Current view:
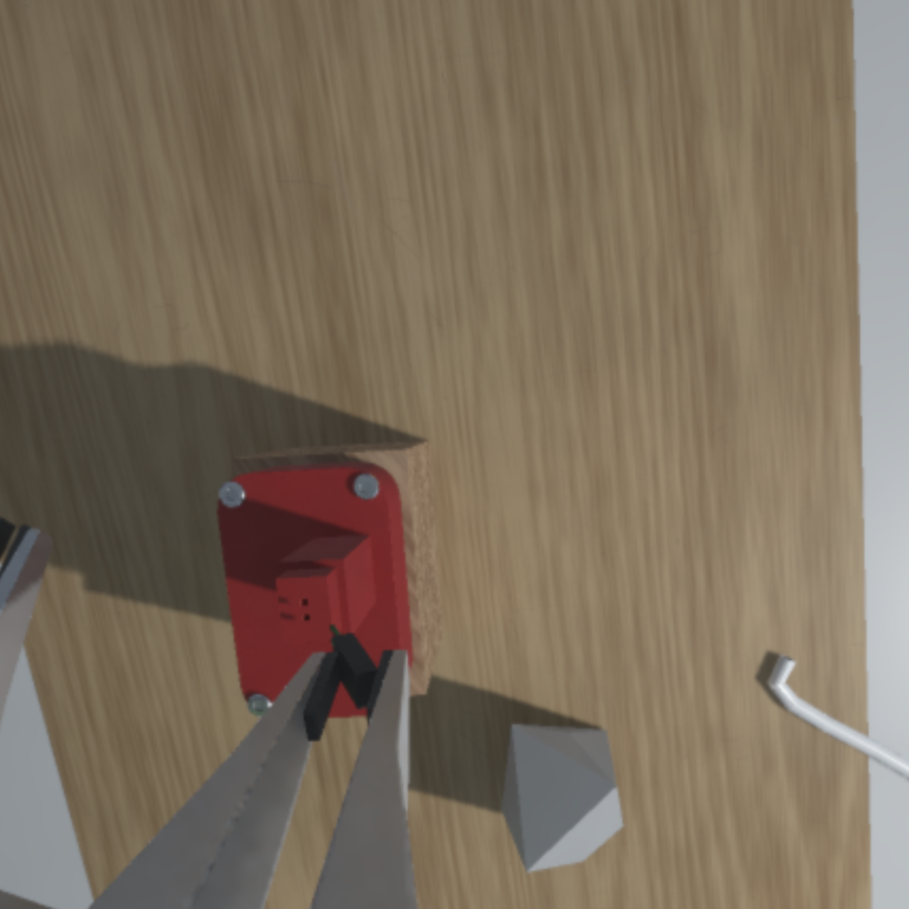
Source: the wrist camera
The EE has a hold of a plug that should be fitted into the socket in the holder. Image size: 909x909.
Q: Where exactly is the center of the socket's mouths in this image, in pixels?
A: (304, 610)
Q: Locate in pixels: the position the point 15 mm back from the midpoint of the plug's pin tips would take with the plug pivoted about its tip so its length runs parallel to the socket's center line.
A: (315, 655)
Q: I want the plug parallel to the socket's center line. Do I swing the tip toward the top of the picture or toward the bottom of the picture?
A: down
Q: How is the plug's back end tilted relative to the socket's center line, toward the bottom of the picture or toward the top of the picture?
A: down
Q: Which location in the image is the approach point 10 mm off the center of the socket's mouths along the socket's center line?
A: (293, 621)
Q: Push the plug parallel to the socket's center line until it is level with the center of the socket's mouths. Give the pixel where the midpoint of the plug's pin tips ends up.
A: (340, 624)
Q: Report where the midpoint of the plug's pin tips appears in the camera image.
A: (332, 634)
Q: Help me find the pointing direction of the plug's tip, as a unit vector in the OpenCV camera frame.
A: [-0.42, -0.36, 0.83]
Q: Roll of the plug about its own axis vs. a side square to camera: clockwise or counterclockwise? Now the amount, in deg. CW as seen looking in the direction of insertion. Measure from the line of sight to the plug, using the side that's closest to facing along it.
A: 24° clockwise
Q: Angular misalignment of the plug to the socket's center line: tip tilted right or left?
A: left
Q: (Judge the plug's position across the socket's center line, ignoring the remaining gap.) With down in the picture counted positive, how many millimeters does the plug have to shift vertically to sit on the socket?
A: -3.2 mm
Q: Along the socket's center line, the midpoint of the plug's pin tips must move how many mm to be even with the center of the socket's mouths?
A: 8.2 mm
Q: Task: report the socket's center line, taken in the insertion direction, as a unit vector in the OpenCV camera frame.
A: [0.02, -0.23, 0.97]
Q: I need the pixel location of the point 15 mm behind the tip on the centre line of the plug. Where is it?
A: (351, 664)
